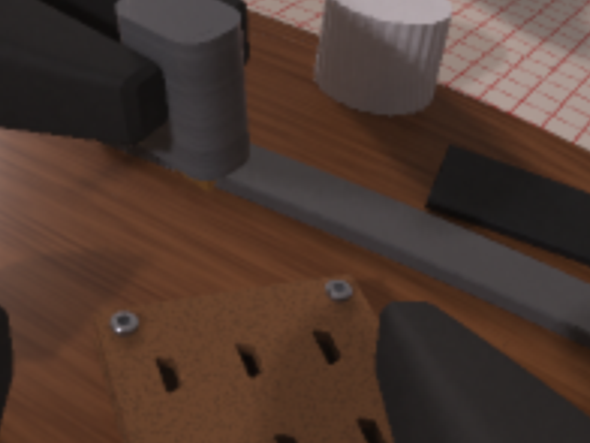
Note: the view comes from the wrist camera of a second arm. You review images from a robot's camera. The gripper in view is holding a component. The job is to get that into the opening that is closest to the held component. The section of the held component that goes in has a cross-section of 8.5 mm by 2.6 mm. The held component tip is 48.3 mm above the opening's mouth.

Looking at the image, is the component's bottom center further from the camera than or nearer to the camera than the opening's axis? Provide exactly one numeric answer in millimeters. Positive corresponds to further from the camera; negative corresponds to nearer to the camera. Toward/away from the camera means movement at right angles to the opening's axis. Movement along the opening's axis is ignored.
-1.6
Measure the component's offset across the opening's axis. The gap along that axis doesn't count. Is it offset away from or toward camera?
Toward
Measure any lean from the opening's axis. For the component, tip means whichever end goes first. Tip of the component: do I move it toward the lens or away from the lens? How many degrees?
Toward the lens, 5.7°
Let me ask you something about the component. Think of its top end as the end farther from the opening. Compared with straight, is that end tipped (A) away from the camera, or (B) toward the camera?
B
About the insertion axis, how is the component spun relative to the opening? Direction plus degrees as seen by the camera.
CCW 26.2°
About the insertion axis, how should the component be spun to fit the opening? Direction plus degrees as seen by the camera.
CW 26.2°
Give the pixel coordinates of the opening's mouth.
[169, 373]
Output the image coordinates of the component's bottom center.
[197, 177]
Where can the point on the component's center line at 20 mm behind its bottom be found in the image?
[184, 74]
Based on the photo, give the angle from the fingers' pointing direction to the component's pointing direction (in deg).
88.4
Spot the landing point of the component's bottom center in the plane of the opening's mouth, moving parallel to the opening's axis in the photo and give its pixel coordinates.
[182, 380]
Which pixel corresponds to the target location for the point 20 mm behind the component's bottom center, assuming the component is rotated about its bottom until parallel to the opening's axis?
[205, 67]
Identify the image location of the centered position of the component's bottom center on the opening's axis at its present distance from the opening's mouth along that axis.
[181, 170]
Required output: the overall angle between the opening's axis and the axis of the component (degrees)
10.1
